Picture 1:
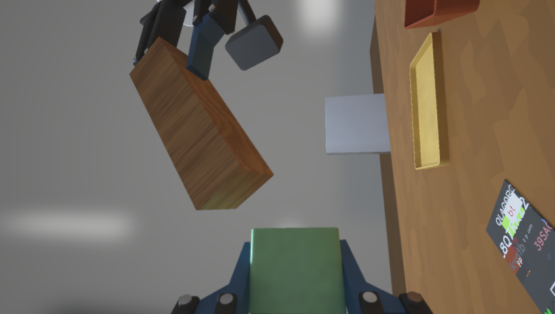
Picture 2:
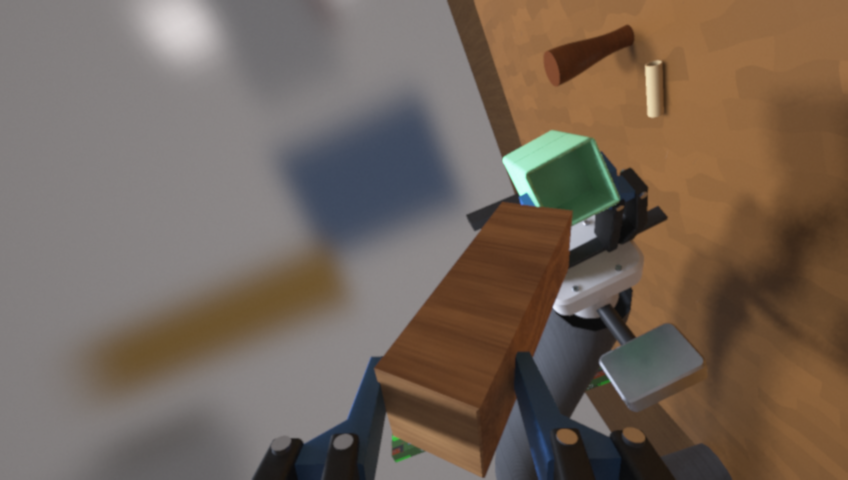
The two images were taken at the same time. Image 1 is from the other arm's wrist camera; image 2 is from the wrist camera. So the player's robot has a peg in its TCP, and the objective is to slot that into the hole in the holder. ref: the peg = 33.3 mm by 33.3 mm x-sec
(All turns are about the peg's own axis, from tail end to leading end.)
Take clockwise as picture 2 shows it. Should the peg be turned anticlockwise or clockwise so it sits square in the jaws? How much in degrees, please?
clockwise, 4°
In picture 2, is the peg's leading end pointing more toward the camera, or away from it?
away
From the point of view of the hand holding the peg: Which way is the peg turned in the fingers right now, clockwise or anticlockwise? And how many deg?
anticlockwise, 4°
